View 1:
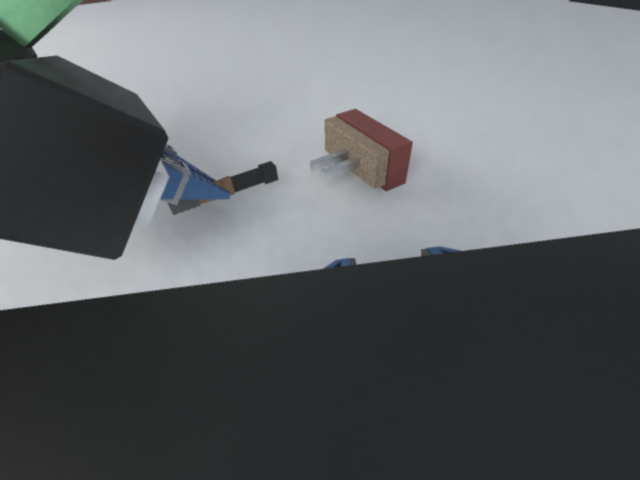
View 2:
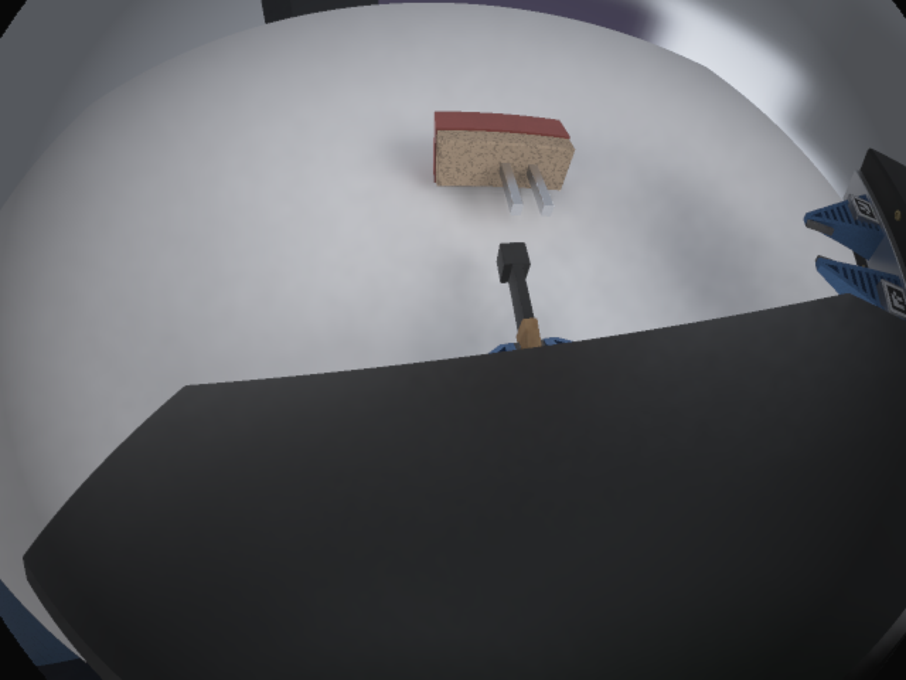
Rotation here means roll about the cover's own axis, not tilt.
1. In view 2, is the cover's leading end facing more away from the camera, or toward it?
Away
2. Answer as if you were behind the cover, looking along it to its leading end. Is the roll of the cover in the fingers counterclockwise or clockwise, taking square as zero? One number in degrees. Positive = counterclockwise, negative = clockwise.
-9
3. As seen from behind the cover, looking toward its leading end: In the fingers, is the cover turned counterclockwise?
No
